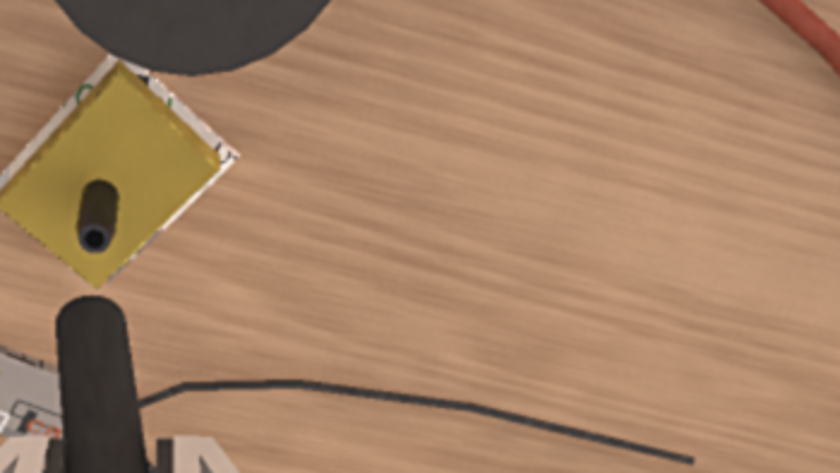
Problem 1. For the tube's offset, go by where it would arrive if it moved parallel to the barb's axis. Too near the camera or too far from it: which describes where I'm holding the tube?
Too far from it.

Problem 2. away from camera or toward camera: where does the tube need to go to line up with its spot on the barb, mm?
toward camera, 1.1 mm

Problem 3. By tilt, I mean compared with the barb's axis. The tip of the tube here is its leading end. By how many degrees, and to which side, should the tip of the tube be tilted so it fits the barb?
8° to the right

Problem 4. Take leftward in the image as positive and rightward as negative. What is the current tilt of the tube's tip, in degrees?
8°

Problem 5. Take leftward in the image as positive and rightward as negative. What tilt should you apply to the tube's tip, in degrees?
-8°

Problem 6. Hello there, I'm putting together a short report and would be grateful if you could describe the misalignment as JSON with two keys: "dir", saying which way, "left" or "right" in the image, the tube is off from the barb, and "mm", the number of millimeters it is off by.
{"dir": "right", "mm": 1.1}

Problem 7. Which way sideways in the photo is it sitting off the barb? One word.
right

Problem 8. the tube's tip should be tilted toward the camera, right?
no
